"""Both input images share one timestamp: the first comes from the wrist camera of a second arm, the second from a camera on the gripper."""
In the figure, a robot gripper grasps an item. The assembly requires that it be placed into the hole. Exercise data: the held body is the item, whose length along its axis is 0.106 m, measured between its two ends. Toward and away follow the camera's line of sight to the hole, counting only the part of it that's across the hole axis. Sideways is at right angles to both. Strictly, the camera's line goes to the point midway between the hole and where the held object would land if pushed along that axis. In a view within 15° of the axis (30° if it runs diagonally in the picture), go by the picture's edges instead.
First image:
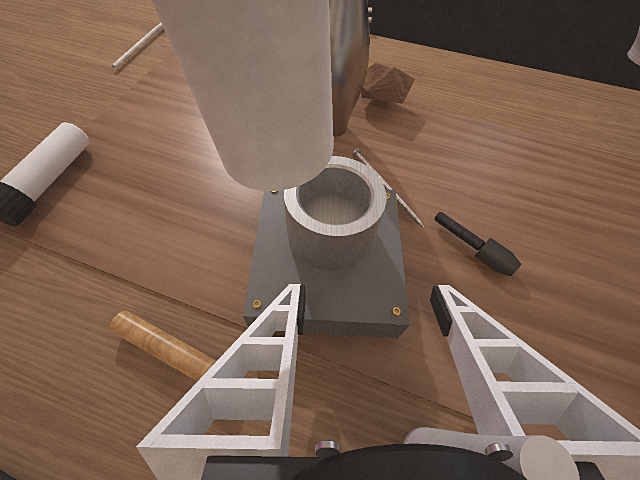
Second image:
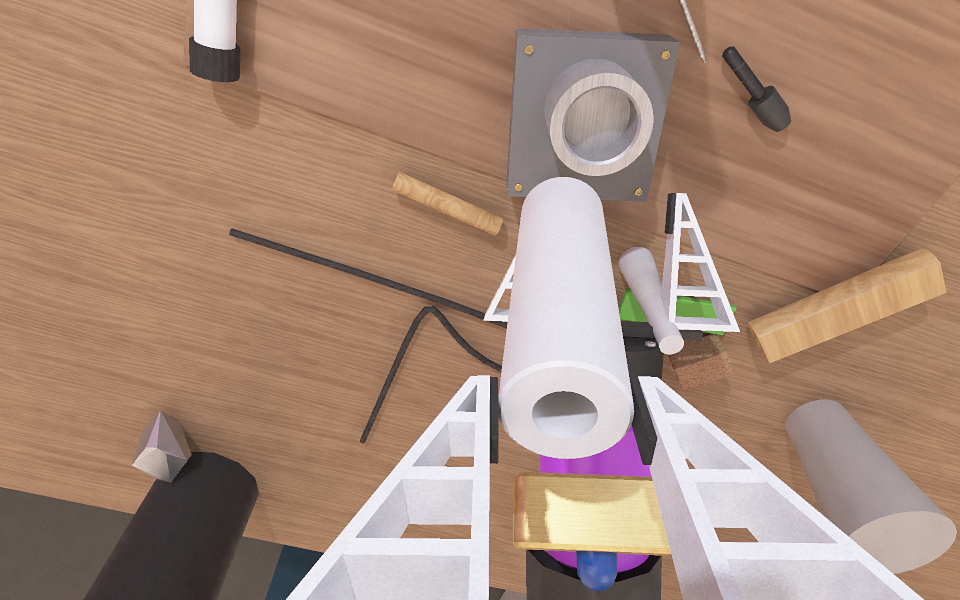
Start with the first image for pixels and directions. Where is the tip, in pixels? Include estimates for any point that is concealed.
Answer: (277, 147)

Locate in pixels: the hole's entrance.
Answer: (335, 192)

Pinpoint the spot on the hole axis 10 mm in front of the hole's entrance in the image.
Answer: (337, 176)

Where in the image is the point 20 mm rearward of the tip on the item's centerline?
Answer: (262, 80)

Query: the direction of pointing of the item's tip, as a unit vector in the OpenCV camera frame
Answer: [0.06, 0.52, 0.85]

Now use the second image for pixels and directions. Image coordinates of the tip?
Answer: (561, 215)

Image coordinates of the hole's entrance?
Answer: (601, 127)

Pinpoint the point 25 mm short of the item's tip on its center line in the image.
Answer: (562, 246)

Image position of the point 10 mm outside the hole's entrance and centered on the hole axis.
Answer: (605, 134)

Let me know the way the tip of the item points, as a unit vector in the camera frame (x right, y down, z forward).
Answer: [0.11, -0.55, 0.82]

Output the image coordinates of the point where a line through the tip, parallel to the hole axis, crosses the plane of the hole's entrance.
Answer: (551, 174)

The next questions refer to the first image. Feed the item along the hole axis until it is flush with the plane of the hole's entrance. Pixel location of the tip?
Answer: (285, 233)

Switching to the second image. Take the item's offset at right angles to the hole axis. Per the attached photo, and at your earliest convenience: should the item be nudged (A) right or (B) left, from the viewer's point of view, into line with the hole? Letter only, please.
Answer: A

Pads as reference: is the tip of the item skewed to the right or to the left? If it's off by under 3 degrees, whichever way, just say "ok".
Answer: Right

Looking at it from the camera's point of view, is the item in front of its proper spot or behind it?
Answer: behind

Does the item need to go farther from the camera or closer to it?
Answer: Closer to the camera, by 11.0 mm.
